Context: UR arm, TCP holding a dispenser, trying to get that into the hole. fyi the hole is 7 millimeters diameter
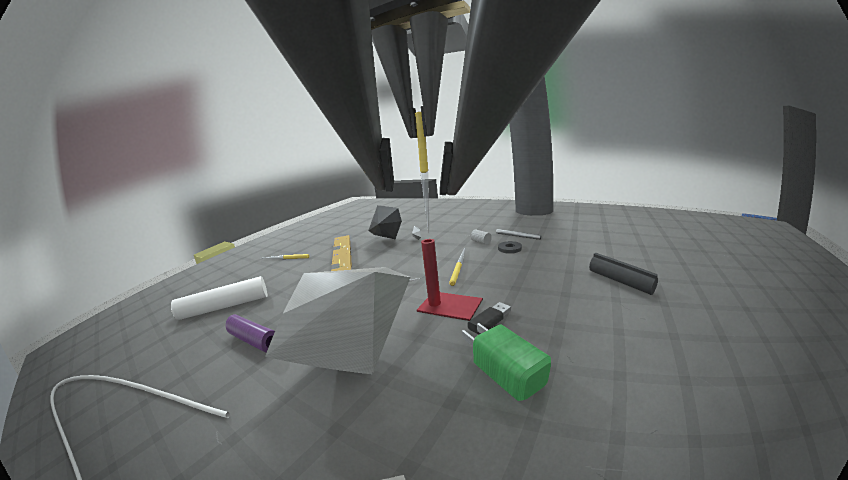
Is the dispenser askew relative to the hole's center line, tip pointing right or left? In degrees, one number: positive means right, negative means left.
-2
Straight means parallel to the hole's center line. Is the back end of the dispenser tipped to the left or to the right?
right
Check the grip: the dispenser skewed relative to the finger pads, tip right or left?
Left
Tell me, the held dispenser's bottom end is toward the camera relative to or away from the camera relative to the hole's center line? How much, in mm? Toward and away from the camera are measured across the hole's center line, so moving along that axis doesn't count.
Hard to tell from this view: somewhere between 3.0 mm toward and 7.0 mm away. I'd look again from closer, or from another side.
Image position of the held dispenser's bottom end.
(428, 233)
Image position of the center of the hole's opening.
(427, 241)
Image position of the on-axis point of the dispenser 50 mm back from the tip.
(424, 169)
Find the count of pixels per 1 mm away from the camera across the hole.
0.4
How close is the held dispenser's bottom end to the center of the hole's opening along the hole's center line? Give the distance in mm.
6.6 mm
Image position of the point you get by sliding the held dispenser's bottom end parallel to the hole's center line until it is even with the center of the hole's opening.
(429, 241)
